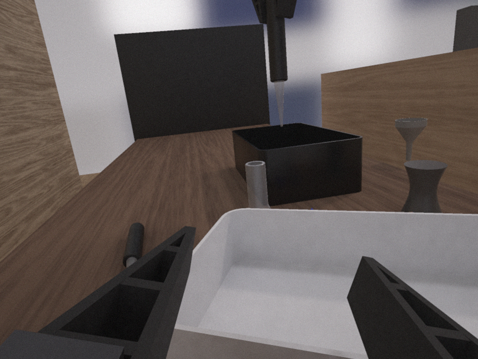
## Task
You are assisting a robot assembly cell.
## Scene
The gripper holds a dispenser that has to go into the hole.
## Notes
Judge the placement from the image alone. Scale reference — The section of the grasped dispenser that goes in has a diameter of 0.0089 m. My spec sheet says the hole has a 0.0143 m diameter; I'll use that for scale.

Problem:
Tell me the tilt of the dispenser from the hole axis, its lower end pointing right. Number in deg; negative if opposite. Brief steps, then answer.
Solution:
Lower end at (281, 126)
50 mm back along its center line: (278, 69)
If it were straight, that would be at (278, 68)
The difference has a component of 0.2 px right
At about 1.15 px/mm, that's 0.2 / 1.15 = 0.2 mm
Its rear end leans asin(0.2 / 50) = 0° that way
Final answer: 0
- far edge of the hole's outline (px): (255, 161)
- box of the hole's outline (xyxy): [247, 161, 262, 165]
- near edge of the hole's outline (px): (254, 165)
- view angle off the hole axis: 76°
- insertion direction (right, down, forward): [0.10, 0.96, 0.28]
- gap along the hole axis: 32.1 mm
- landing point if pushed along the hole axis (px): (283, 160)
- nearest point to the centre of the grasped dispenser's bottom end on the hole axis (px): (252, 129)
